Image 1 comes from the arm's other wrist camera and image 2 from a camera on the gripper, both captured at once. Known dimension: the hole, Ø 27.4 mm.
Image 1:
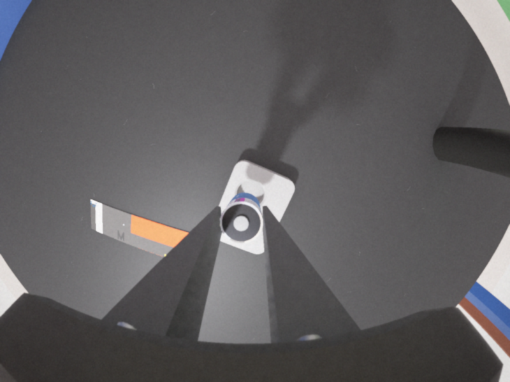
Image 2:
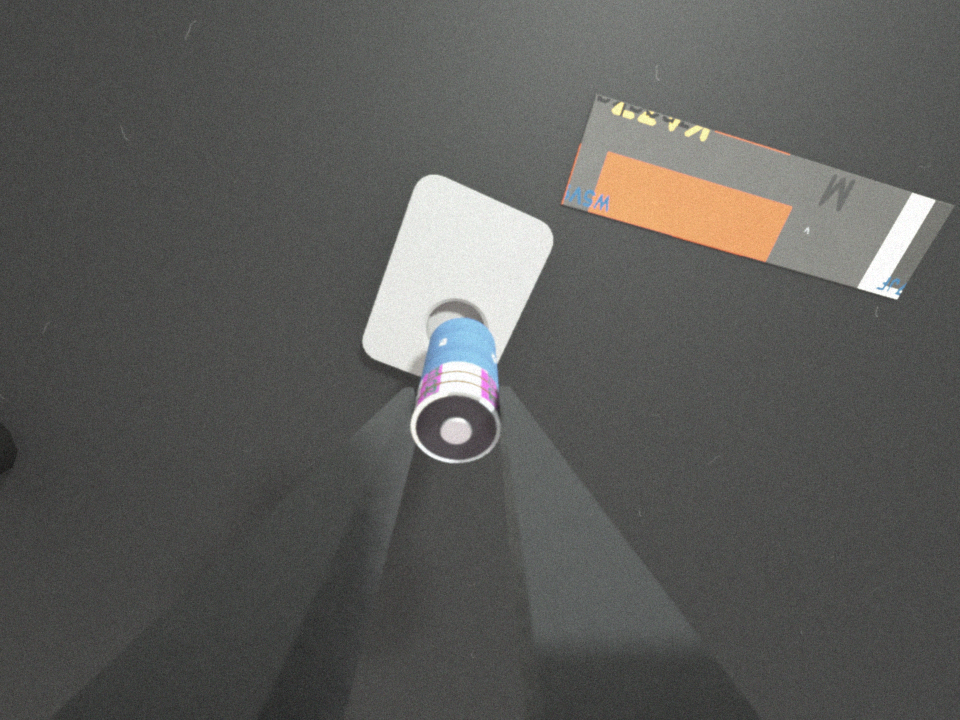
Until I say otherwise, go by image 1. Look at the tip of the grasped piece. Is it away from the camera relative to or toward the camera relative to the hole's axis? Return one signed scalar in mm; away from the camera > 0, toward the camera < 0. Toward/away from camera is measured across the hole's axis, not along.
4
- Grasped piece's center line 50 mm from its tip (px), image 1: (241, 223)
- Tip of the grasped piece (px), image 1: (244, 207)
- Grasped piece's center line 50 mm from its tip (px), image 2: (456, 429)
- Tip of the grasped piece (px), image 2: (462, 347)
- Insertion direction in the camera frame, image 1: [0.00, -0.23, 0.97]
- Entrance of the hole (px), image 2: (455, 331)
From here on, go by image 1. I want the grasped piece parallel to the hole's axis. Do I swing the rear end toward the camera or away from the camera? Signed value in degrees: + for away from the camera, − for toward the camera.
8
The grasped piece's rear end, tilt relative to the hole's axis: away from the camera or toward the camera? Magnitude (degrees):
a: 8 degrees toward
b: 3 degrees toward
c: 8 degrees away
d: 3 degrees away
a
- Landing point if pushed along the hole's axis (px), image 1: (245, 197)
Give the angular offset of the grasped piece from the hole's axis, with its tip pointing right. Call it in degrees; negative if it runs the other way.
1
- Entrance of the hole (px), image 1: (250, 194)
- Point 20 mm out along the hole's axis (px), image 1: (250, 200)
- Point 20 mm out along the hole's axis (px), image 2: (452, 346)
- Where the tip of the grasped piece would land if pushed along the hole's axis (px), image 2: (464, 324)
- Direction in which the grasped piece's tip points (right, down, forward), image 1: [0.00, -0.10, 1.00]
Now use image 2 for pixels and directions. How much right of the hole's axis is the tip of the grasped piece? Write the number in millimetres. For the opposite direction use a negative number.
4
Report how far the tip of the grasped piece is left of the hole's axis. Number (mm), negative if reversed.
-4
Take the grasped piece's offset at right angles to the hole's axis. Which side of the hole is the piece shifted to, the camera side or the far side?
The camera side, 4 mm.
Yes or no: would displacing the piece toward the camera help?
No
